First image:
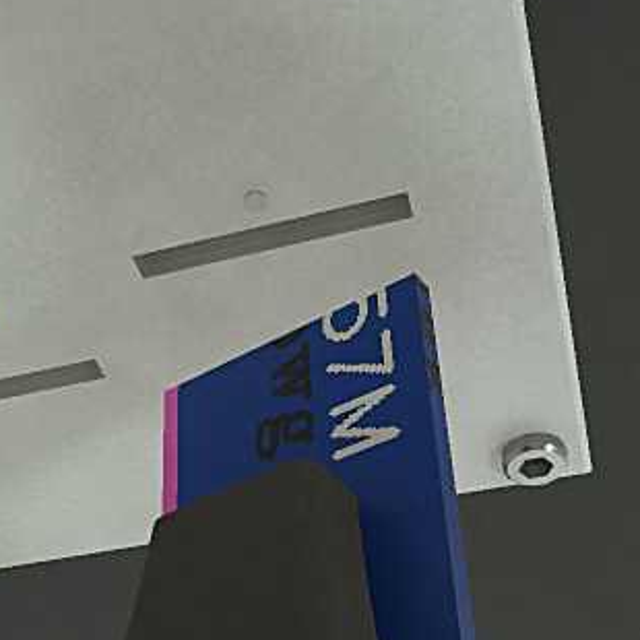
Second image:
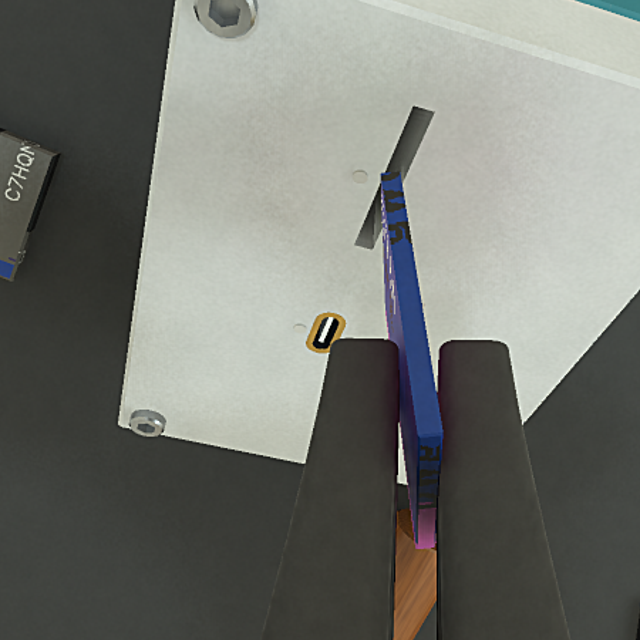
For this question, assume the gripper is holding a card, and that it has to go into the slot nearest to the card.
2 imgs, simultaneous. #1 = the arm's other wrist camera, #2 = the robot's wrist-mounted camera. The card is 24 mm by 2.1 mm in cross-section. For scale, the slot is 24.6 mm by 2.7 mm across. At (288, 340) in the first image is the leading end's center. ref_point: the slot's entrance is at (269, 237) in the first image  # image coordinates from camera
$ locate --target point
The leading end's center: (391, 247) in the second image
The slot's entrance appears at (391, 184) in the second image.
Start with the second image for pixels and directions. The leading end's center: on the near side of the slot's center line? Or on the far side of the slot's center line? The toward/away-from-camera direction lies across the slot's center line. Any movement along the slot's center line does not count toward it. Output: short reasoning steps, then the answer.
The second image: leading end at (391, 247), slot at (391, 184)
The first image: leading end at (288, 340), slot at (269, 237)
Let g be the gap along the axis, d the offset away from the second image's camera, and s the offset to the right in the second image
s ≈ 0.5 mm
In the second image it looks 7.4 mm out along the axis: 0.65 g + 0.76 d = 7.4
In the first image it looks 1.7 mm across the axis (right is positive): -0.83 d + 0.56 s = 1.7
Solving: g = 13.4 mm, d = -1.7 mm
Answer: Near side
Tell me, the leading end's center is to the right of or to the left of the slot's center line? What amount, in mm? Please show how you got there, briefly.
Leading end at (391, 247), slot at (391, 184)
Gap along the axis ≈ 13.3 mm
Pushed straight in, it lands at (395, 174)
Its miss has a component of 3.8 px right
Scale that way ≈ 7.79 px/mm
Offset = 3.8 / 7.79 = 0.5 mm
Answer: Right, 0.5 mm
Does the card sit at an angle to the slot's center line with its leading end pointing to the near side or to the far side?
Near side
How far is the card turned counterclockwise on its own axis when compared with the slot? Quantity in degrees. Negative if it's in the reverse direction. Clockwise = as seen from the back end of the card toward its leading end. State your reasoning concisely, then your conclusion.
Across its leading end, its midline runs from (383, 248) to (400, 247)
Matched to the slot, that would run from (383, 246) to (400, 249)
So it's rolled about 19° counterclockwise
Answer: +19
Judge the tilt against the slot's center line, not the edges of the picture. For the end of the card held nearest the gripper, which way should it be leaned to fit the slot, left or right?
left
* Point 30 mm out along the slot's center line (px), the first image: (262, 512)
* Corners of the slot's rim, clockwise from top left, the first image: (132, 256), (407, 192), (413, 217), (143, 278)
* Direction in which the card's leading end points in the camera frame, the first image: [-0.01, -0.85, 0.53]
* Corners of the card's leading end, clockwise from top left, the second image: (380, 171), (400, 170), (401, 310), (385, 311)
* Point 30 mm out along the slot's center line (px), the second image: (381, 371)
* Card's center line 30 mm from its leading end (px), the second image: (425, 479)
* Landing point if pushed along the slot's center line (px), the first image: (289, 232)
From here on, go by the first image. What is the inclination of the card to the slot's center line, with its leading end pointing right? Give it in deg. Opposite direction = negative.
-3
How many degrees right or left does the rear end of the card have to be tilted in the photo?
3° left.
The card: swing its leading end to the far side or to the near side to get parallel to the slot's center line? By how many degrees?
Far side, 8°
